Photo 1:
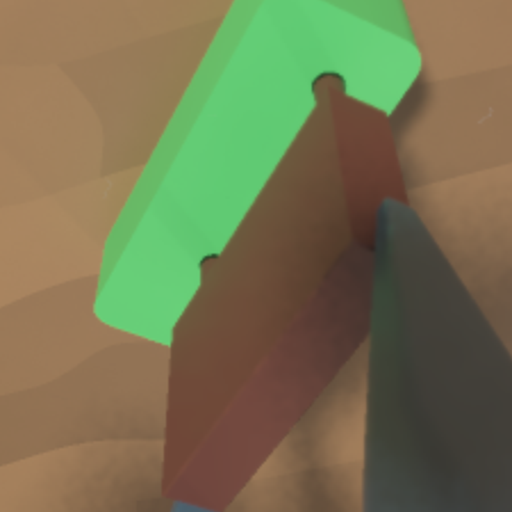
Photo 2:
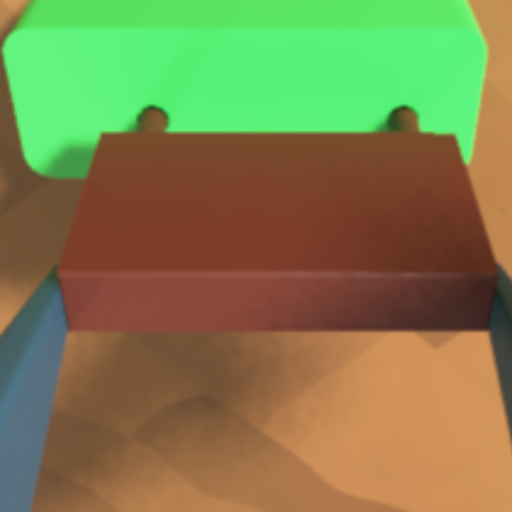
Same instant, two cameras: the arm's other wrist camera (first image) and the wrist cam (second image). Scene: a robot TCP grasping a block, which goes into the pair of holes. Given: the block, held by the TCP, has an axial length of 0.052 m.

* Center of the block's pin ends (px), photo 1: [267, 183]
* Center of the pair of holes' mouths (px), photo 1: [267, 182]
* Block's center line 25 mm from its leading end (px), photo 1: [271, 271]
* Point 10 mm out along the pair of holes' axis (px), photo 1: [268, 215]
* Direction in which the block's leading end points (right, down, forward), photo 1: [0.00, -0.62, 0.79]
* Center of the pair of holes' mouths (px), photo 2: [277, 120]
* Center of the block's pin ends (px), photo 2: [278, 120]
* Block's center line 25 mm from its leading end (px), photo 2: [278, 195]
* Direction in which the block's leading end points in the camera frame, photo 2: [0.00, -0.63, 0.78]
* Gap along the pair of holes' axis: 0.3 mm
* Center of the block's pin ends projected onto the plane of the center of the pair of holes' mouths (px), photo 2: [278, 119]
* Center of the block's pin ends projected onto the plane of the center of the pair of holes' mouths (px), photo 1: [267, 182]
